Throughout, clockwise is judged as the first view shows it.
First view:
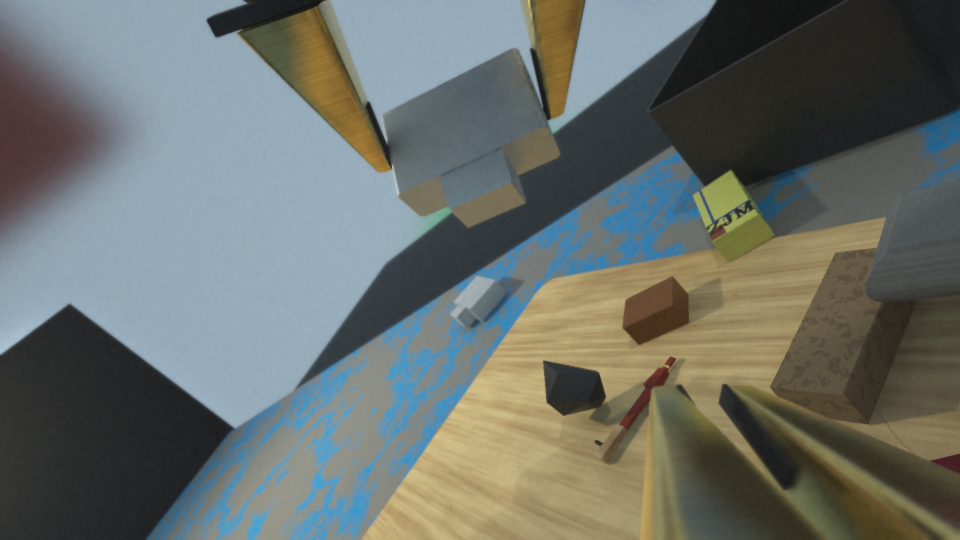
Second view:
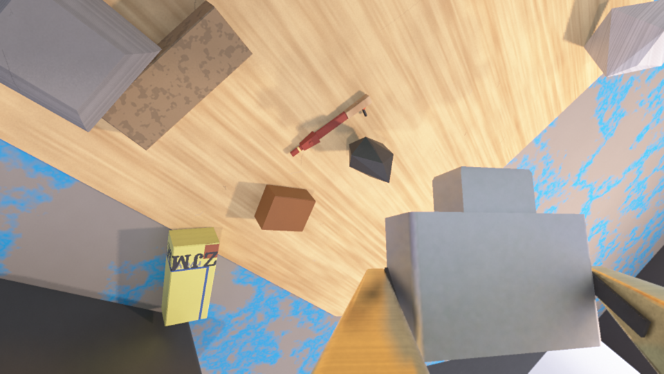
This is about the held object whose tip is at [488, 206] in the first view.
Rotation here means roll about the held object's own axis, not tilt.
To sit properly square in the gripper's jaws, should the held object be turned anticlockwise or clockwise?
Clockwise
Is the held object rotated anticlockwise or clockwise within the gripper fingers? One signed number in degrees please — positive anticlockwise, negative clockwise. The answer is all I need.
12
